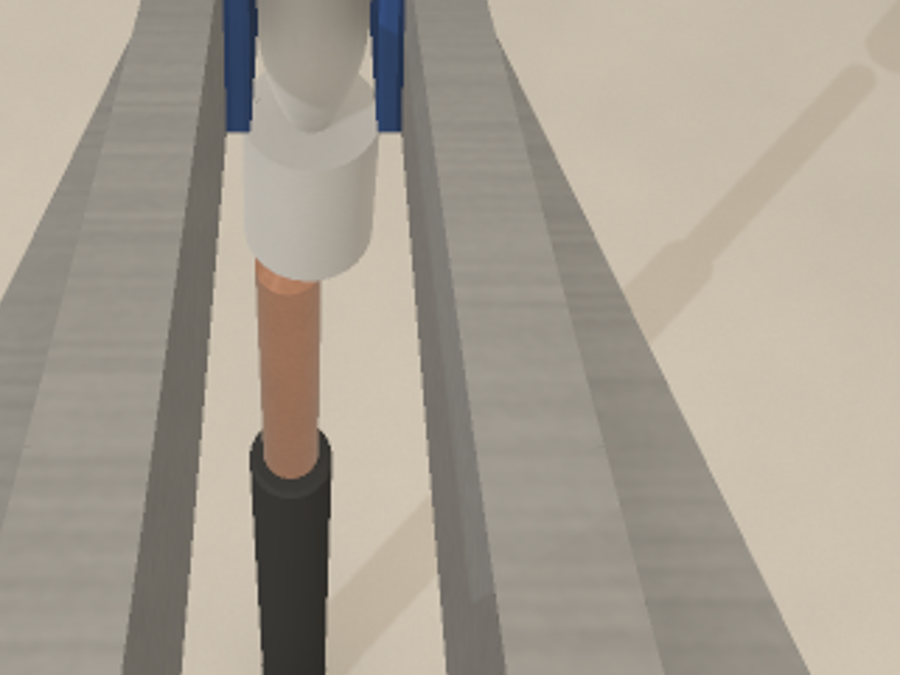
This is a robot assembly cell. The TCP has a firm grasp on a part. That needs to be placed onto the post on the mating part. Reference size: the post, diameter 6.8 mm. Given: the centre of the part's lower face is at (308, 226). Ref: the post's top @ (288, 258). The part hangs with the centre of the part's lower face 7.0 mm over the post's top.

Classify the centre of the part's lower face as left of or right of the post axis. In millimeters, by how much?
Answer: 2 mm right
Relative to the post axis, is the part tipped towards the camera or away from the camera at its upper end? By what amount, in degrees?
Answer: 4° away
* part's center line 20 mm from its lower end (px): (311, 102)
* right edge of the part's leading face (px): (372, 226)
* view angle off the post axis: 28°
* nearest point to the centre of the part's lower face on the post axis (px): (287, 223)
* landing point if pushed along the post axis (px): (308, 261)
